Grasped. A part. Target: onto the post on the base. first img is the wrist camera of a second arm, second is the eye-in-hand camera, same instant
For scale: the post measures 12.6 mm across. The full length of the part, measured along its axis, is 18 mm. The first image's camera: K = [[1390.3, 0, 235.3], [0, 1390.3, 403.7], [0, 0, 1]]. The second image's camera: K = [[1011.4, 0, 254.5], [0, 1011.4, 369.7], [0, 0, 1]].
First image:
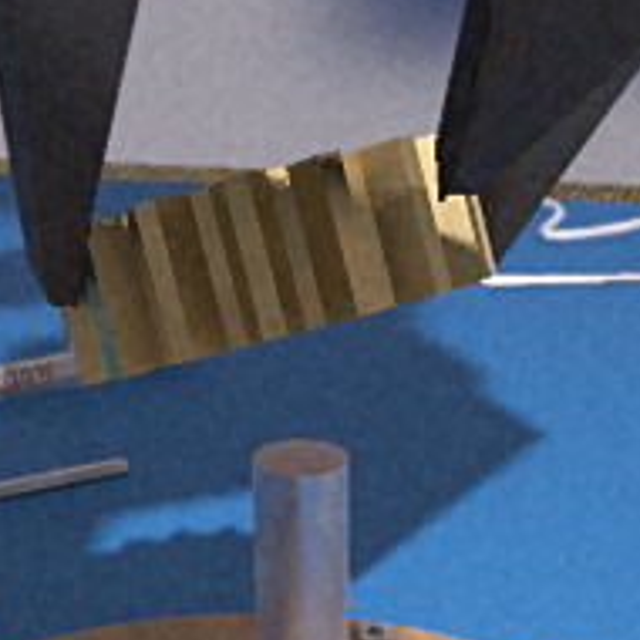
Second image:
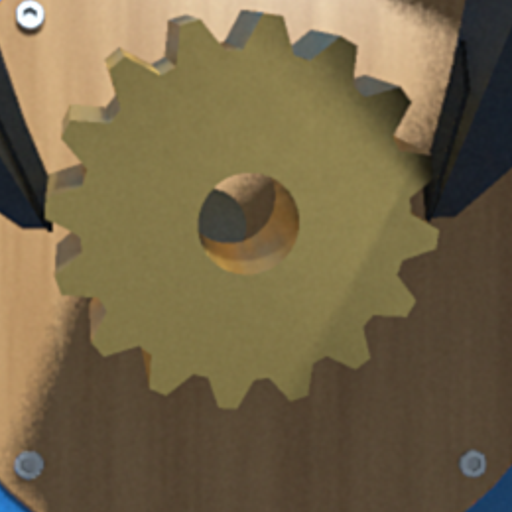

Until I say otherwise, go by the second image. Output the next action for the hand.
Swing the part's tail end 6 degrees to the left and 20 degrees toward the top of the picture, pivoting on its bottom. Shift the part 2.7 mm to the left and 1.7 mm toward the bottom of the picture. Then guide it straight on.
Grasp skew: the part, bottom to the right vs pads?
No
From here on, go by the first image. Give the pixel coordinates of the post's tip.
(300, 457)
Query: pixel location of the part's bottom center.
(286, 331)
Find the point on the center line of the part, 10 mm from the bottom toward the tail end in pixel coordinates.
(265, 253)
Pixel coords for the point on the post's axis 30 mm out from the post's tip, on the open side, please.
(298, 231)
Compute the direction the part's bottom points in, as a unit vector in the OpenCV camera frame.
[0.25, 0.97, 0.06]
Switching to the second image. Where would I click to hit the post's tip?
(208, 225)
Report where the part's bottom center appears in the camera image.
(230, 198)
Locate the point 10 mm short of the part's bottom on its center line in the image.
(240, 212)
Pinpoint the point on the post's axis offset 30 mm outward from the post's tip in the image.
(214, 196)
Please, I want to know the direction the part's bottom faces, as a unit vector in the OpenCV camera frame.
[-0.17, -0.36, 0.92]
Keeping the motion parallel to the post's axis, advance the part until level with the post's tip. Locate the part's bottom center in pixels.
(224, 215)
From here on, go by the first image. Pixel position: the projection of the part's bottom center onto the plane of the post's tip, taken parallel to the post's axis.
(287, 465)
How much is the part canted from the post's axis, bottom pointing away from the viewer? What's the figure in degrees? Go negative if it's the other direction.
-16
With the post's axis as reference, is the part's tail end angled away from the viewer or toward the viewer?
Away
